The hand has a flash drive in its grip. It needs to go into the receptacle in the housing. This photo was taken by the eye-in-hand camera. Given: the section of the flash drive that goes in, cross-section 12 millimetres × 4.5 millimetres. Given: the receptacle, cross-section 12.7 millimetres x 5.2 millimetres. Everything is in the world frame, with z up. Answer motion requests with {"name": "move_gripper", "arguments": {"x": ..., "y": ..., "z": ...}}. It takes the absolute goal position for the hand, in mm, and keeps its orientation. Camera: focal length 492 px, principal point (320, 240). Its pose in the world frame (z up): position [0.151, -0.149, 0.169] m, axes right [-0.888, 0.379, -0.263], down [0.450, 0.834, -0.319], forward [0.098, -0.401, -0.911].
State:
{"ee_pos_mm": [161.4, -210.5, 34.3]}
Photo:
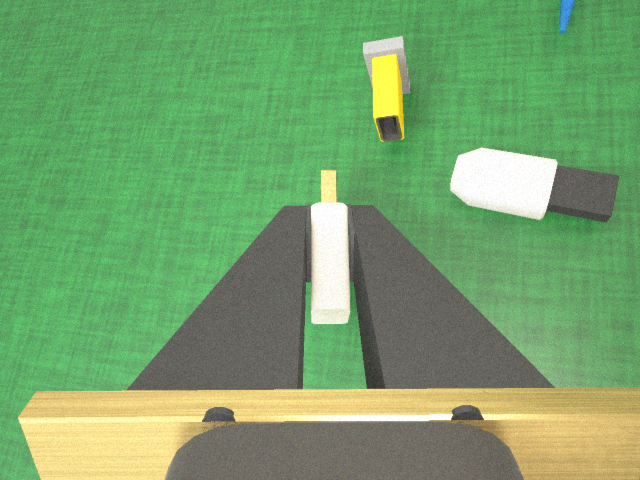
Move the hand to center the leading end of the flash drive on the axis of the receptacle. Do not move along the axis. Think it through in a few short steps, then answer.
Now at [161.4, -210.5, 34.3]
Move by [-17.4, 7.8, -1.1]
x: 161.4 - 17.4 = 144.0
y: -210.5 + 7.8 = -202.7
z: 34.3 - 1.1 = 33.2
Answer: {"name": "move_gripper", "arguments": {"x": 144.0, "y": -202.7, "z": 33.2}}
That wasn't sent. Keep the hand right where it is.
{"name": "move_gripper", "arguments": {"x": 161.4, "y": -210.5, "z": 34.3}}
